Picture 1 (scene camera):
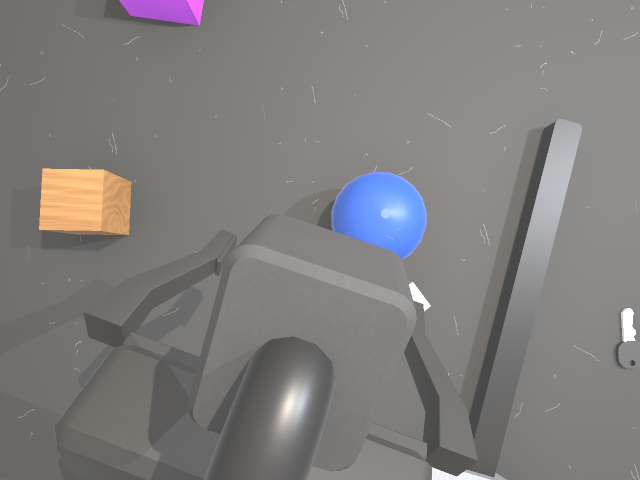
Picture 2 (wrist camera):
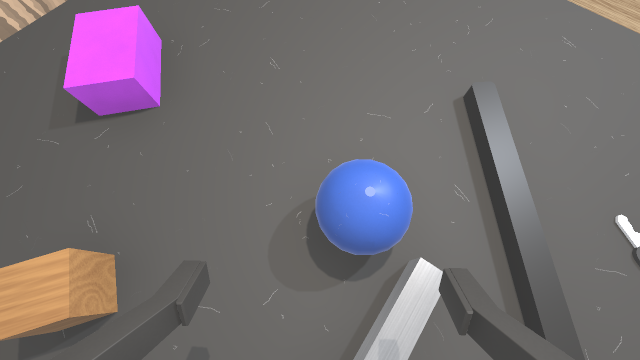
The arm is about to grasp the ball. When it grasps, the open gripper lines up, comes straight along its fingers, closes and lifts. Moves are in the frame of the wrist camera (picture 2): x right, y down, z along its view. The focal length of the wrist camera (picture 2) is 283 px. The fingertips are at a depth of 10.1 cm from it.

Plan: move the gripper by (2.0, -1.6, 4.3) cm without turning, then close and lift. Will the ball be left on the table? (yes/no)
yes
